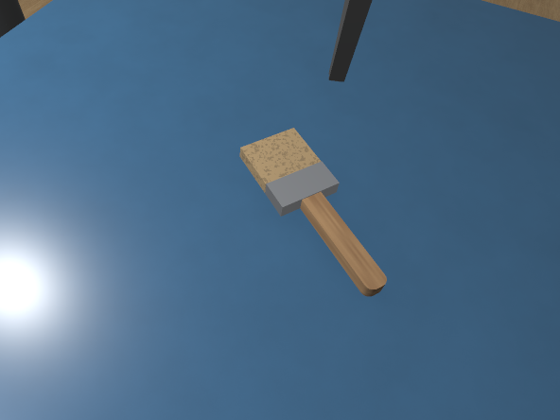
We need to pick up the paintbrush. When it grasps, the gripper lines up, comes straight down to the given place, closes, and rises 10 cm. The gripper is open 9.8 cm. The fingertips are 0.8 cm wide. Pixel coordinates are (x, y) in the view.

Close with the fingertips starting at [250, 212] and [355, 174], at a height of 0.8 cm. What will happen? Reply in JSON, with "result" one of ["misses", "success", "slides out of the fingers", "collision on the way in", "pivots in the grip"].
{"result": "success"}
